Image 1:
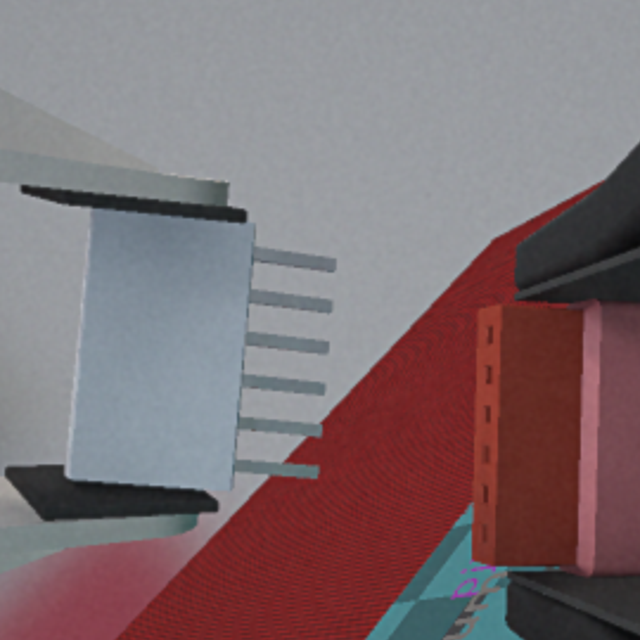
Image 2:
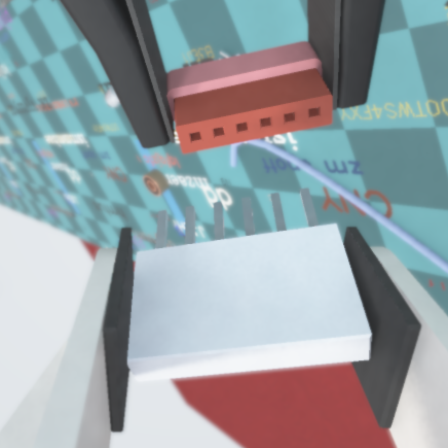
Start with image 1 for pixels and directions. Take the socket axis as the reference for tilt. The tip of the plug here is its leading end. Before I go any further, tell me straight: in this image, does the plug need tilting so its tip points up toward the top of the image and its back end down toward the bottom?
Yes
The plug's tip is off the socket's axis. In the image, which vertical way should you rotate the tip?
Up
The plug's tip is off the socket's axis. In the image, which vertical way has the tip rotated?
Down
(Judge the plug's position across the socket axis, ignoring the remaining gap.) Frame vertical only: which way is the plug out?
Toward the top
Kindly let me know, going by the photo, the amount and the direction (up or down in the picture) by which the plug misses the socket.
Up, 7.6 mm
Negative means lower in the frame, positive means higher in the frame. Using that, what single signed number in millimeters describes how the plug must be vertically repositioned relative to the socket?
-7.6 mm
